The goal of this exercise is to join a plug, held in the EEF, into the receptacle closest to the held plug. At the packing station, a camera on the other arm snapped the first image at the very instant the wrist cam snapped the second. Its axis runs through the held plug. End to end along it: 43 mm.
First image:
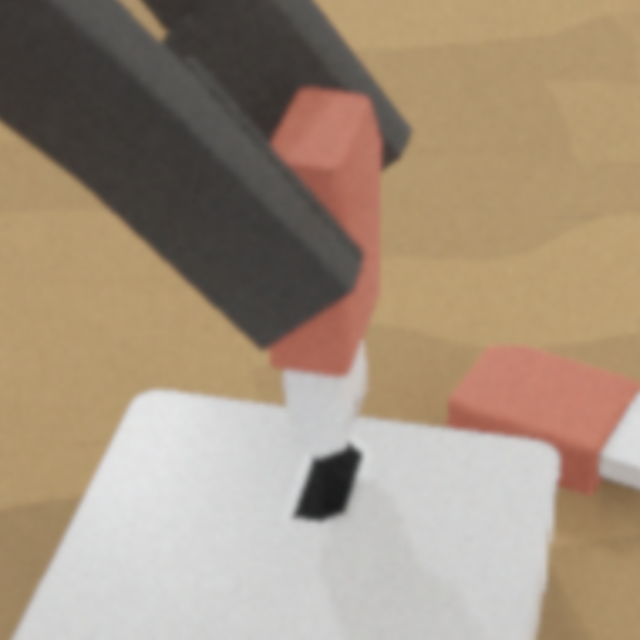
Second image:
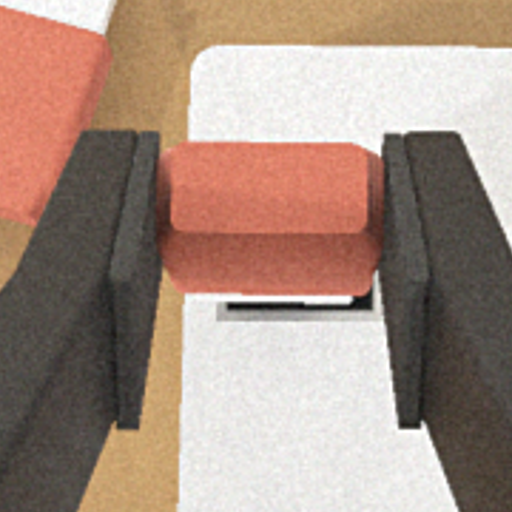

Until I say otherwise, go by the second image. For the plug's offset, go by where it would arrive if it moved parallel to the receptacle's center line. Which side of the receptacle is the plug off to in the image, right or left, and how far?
Left, 3.4 mm
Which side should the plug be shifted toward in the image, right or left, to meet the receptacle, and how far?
Right, 3.4 mm
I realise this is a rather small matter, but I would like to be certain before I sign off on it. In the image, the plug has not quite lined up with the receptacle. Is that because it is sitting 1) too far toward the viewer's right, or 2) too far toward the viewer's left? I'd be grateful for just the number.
2
